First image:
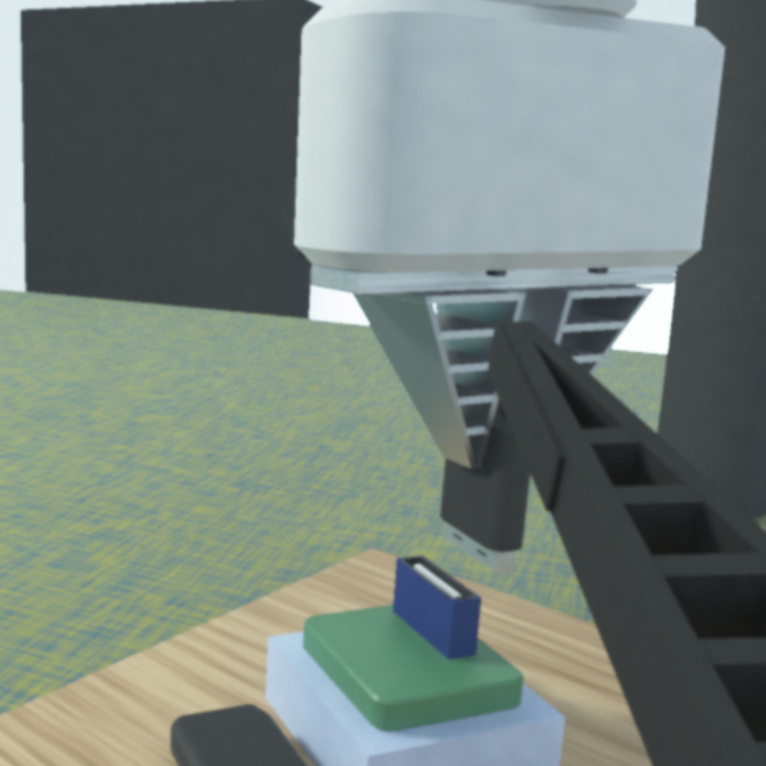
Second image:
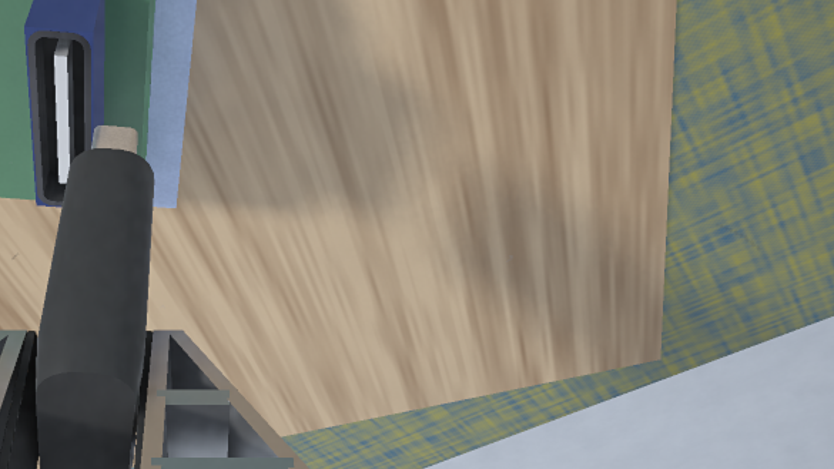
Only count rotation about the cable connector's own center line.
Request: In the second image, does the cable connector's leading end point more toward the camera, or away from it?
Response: away

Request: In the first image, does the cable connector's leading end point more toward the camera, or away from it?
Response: away

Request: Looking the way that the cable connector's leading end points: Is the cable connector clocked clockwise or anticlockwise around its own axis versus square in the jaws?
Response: clockwise

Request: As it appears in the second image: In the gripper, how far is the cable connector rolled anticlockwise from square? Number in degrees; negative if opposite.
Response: -7

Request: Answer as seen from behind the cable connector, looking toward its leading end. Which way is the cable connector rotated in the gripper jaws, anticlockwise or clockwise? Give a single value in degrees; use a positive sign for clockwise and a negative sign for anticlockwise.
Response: 7

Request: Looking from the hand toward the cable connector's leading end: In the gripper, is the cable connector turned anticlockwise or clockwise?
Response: clockwise
